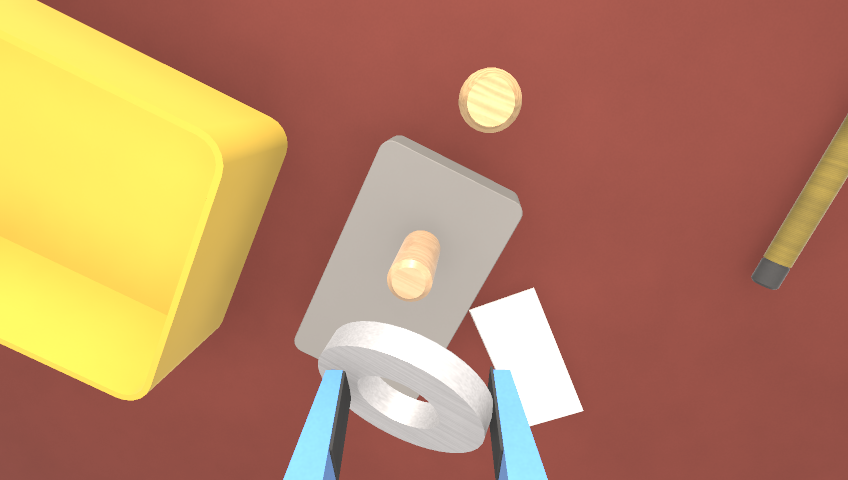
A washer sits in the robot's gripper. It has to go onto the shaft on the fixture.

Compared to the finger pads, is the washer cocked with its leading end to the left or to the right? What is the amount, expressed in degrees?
right, 23°
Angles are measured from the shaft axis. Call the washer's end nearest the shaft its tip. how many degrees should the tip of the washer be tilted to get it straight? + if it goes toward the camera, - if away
-31°
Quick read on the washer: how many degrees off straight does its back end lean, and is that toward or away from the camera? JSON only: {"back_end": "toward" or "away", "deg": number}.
{"back_end": "away", "deg": 31}
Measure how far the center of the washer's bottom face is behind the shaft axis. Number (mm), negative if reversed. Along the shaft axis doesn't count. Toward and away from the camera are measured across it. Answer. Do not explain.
0.7
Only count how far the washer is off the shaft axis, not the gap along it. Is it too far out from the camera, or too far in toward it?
Too far out from the camera, 0.7 mm.
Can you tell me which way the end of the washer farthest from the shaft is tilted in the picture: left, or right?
Left
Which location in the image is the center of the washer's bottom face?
(410, 377)
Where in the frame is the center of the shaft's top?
(408, 283)
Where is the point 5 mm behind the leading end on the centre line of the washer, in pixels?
(401, 396)
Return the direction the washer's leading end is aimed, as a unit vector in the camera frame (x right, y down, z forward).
[0.39, -0.66, 0.64]
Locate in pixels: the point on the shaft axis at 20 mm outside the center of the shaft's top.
(398, 310)
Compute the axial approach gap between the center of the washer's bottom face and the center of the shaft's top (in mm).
49.1 mm
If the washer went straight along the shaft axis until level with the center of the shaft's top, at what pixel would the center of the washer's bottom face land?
(431, 291)
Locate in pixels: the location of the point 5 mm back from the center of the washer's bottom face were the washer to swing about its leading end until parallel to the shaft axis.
(407, 390)
